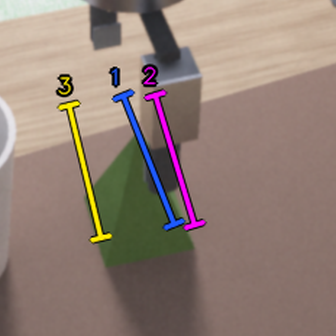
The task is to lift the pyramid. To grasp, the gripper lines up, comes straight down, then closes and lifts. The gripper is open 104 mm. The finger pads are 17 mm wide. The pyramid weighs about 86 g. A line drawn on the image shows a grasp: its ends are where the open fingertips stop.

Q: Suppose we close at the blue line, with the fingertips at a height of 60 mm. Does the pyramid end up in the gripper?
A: Yes
